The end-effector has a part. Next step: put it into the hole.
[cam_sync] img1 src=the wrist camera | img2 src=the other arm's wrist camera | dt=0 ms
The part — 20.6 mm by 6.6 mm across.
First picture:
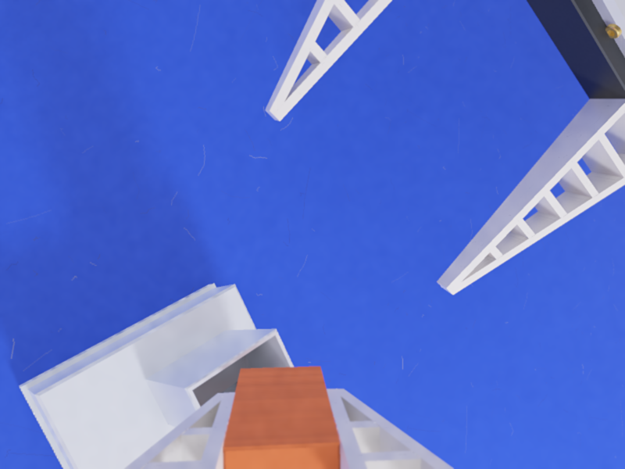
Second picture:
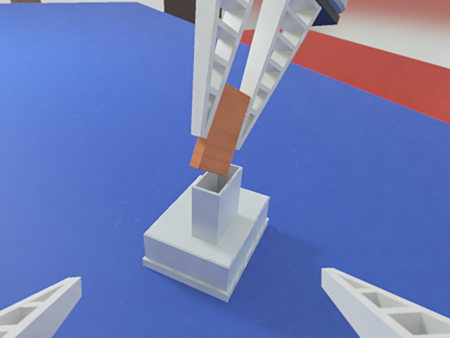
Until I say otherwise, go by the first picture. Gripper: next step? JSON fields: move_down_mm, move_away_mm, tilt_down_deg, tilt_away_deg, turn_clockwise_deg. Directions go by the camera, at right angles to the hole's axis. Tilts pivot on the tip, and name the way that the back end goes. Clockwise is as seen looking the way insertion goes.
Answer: {"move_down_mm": 2.0, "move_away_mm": -6.7, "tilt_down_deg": -20, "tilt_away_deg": 28, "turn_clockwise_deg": -24}
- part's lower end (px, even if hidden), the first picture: [280, 379]
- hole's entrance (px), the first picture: [246, 382]
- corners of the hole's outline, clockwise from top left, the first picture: [192, 390], [275, 334], [294, 375], [214, 435]
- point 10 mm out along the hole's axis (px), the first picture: [265, 385]
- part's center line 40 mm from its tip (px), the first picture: [282, 457]
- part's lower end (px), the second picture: [208, 171]
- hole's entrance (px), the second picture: [218, 176]
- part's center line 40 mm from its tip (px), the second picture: [232, 93]
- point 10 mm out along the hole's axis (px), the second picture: [219, 159]
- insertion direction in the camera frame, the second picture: [-0.06, 0.84, 0.54]
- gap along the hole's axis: 6 mm
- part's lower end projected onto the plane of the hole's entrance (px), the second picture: [208, 181]
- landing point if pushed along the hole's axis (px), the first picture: [269, 377]

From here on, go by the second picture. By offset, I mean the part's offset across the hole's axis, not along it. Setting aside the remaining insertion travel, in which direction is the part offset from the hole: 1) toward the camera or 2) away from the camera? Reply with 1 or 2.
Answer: 1

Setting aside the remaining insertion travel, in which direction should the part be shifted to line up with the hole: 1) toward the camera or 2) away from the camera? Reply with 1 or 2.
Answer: 2
